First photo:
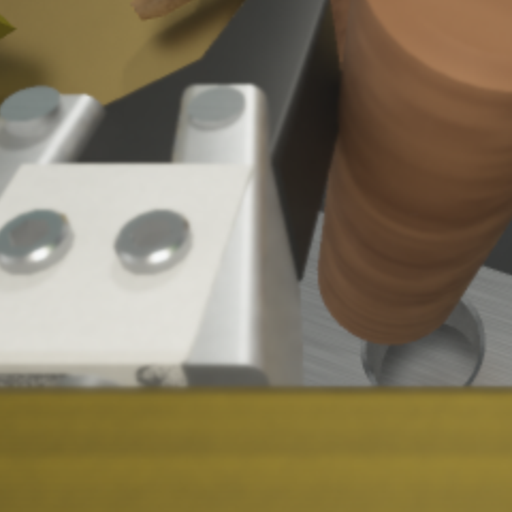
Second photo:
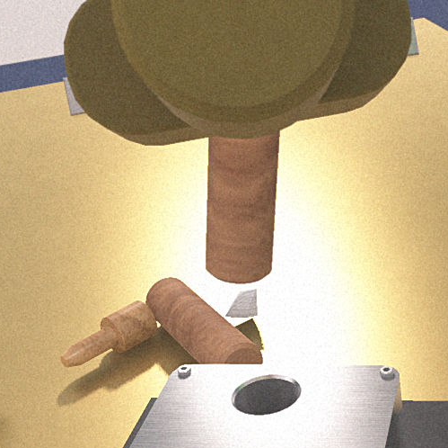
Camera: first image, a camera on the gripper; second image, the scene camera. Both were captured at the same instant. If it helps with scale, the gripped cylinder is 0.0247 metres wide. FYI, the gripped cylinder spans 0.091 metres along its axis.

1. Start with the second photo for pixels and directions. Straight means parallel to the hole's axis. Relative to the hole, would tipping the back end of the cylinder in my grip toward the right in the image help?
No
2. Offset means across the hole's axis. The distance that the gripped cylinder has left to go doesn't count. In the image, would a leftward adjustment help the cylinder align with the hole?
No
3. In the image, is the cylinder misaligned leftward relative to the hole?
Yes
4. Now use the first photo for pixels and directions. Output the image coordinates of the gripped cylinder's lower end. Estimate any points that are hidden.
(390, 273)
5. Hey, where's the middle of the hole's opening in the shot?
(423, 342)
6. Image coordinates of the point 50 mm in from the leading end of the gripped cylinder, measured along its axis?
(434, 153)
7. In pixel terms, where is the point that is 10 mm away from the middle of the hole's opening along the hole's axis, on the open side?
(420, 333)
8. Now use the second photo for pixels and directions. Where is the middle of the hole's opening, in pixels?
(266, 394)
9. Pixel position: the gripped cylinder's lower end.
(238, 272)
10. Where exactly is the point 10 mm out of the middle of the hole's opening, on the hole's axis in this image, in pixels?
(262, 373)
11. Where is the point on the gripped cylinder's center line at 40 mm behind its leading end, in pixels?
(242, 169)
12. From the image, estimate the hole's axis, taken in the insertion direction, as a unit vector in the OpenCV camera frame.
[0.10, 0.88, 0.46]
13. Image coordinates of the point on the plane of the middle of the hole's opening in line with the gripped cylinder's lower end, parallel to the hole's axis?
(259, 395)
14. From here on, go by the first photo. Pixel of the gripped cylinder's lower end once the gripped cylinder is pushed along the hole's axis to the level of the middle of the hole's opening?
(411, 342)
